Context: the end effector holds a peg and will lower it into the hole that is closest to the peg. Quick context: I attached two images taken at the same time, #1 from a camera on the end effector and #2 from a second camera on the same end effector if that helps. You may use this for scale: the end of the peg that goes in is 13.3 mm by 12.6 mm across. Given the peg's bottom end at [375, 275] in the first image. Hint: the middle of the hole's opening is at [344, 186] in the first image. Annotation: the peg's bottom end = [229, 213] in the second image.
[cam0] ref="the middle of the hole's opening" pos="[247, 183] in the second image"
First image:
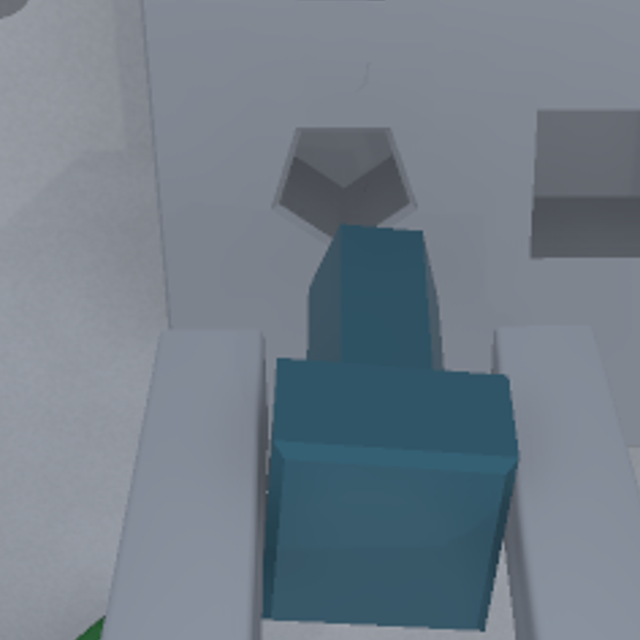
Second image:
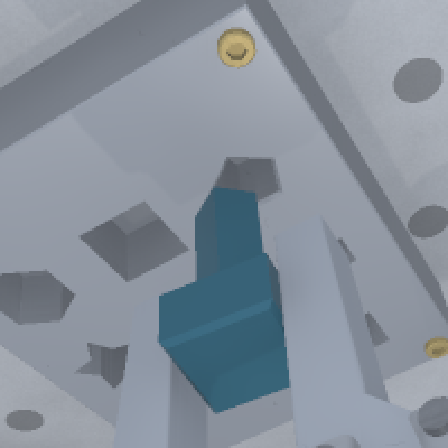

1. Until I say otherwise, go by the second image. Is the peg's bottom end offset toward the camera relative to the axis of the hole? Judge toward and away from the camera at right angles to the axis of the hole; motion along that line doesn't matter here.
Yes
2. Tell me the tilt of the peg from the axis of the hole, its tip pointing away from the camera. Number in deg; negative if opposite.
5
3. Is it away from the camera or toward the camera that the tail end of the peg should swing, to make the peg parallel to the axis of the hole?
Away
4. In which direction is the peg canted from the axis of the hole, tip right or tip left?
Right
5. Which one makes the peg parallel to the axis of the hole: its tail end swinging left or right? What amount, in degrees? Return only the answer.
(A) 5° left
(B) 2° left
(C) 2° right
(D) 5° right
C
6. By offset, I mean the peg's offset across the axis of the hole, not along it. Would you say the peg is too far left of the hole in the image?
Yes
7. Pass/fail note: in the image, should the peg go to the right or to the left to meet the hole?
To the right
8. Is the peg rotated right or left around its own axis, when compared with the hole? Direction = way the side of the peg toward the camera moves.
Right
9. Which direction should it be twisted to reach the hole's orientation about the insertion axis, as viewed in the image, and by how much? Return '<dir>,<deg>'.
counterclockwise,6
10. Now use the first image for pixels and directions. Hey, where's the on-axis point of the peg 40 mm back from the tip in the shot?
[384, 537]
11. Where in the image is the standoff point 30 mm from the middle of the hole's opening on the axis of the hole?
[348, 323]
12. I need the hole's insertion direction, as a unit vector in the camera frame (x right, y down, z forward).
[-0.09, -0.56, 0.82]
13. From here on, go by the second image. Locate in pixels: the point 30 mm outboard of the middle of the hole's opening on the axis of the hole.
[265, 285]
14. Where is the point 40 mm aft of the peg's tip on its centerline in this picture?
[241, 357]
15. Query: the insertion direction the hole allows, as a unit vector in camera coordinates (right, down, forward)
[-0.15, -0.75, 0.65]
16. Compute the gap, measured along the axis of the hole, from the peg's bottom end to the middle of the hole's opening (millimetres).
11.8 mm
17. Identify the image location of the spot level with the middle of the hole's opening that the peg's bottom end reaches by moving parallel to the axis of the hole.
[224, 176]
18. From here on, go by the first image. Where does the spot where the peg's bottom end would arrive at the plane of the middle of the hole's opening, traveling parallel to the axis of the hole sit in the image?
[372, 225]
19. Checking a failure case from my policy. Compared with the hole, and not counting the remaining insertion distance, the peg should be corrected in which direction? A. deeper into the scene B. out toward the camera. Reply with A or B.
B
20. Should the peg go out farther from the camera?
No
